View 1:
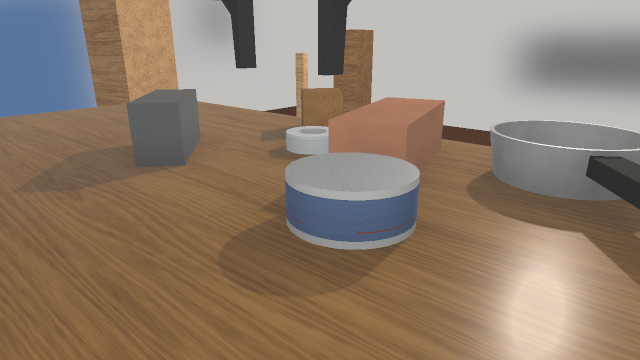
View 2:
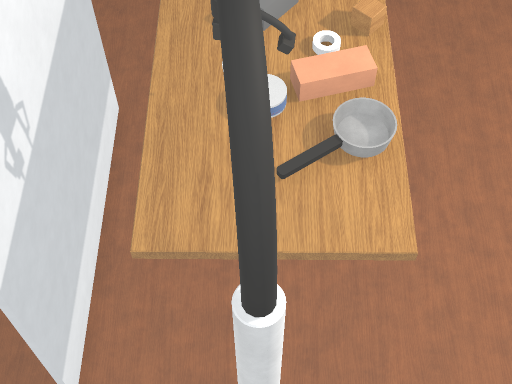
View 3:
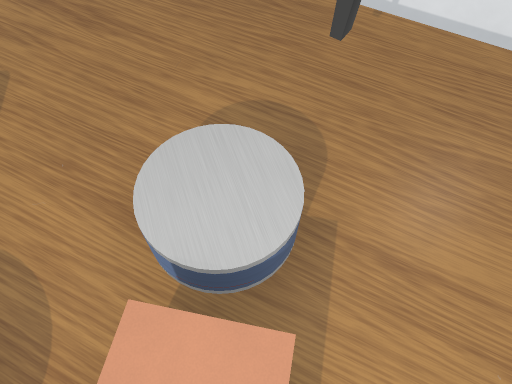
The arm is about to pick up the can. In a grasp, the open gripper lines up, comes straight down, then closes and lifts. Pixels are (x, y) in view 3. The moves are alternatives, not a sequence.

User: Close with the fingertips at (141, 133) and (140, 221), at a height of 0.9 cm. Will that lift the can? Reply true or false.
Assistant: false

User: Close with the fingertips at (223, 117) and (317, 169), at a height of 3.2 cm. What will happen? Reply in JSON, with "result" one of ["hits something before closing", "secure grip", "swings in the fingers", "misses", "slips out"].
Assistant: {"result": "slips out"}
